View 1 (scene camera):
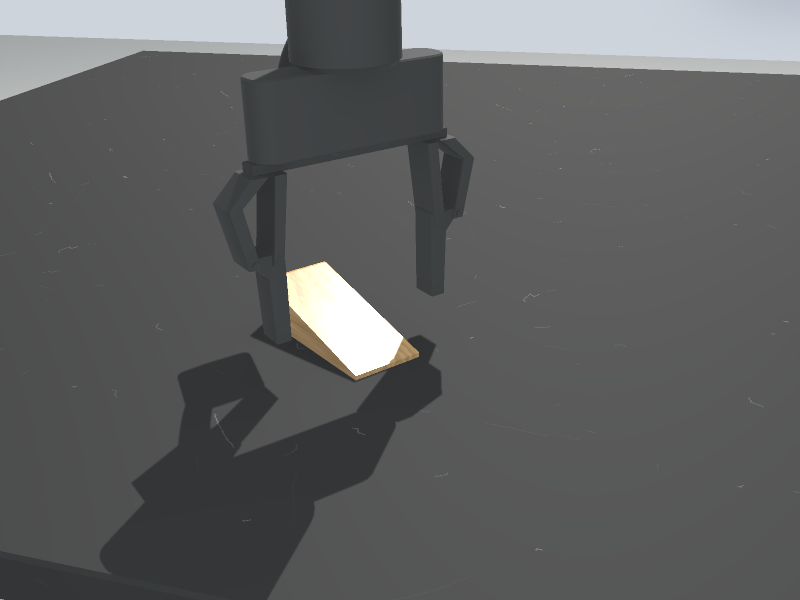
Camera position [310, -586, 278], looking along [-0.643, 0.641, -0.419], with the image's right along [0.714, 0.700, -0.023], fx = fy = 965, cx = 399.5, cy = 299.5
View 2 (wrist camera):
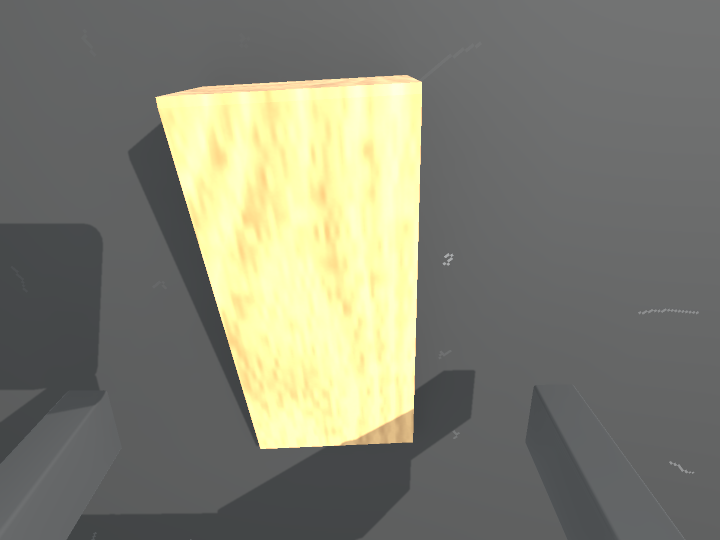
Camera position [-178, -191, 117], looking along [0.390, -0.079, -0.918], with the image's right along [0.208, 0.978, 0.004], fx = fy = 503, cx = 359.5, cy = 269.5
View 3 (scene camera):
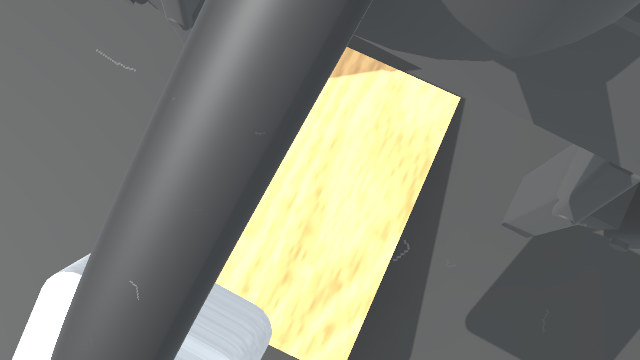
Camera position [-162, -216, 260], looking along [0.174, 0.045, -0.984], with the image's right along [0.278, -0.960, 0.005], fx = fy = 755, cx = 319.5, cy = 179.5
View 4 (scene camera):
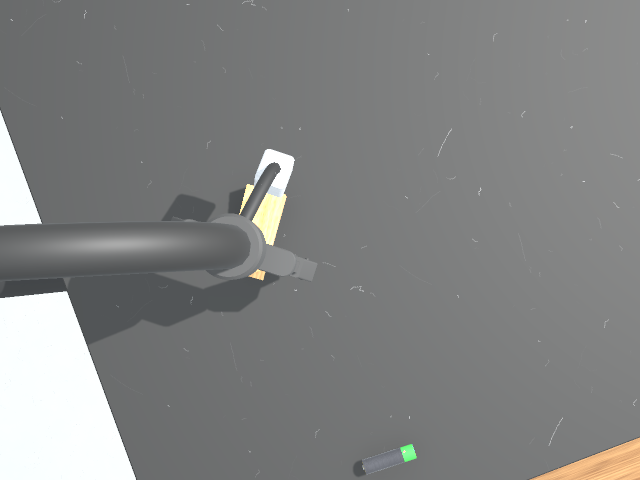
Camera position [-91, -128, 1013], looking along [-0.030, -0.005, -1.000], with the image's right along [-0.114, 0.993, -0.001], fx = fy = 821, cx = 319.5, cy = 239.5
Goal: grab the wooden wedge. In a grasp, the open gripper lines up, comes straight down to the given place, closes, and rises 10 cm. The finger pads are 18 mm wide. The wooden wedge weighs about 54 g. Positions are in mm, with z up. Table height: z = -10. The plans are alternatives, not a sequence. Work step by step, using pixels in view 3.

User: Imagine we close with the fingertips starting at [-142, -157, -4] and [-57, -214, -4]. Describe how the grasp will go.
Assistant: Open fingertips: [169, 214] and [390, 36]
Their height above the table: 6 mm
Way in: clear.
The fingers overlap it by 9 mm from their tips.
They meet a corner or a slope.
That's too steep for friction to hold.
Answer: It slips out of the fingers as they lift.

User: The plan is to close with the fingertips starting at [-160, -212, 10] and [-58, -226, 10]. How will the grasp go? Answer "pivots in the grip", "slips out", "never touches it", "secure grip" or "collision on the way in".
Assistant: Open fingertips: [303, 307] and [426, 34]
Their height above the table: 20 mm
Way in: a finger hits the wooden wedge at [266, 324].
Answer: collision on the way in

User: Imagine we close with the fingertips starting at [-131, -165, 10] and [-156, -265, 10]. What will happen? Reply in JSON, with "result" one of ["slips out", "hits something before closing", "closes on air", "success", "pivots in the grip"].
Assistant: Open fingertips: [195, 181] and [464, 339]
Their height above the table: 20 mm
Way in: clear.
The fingers overlap it by 5 mm from their tips.
Width at the pads: 49 mm
Once gripped, the pads press on it about 10° from head-on.
Weight: about 54 g
Center of mass: [321, 237], 7 mm horizontally from the middle of where it's gripped
The pads can hold that.
Answer: {"result": "success"}

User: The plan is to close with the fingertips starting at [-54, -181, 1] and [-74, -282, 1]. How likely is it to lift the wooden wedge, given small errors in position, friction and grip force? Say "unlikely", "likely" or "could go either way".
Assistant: Open fingertips: [304, 0] and [561, 126]
Their height above the table: 11 mm
Way in: clear.
Between the pads: nothing. They close 6 mm short of it.
Answer: unlikely

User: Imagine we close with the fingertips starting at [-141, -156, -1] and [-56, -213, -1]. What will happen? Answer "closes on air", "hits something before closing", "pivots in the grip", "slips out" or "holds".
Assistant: Open fingertips: [166, 209] and [389, 30]
Their height above the table: 9 mm
Way in: clear.
The fingers overlap it by 5 mm from their tips.
They meet a corner or a slope.
That's too steep for friction to hold.
Answer: slips out

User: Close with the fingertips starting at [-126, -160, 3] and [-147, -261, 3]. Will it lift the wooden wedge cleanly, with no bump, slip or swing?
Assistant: Open fingertips: [188, 170] and [455, 308]
Their height above the table: 13 mm
Way in: clear.
The fingers overlap it by 11 mm from their tips.
Width at the pads: 48 mm
Once gripped, the pads press on it head-on.
Weight: about 54 g
Center of mass: [321, 237], 1 mm horizontally from the middle of where it's gripped
The pads can hold that.
Answer: Yes.
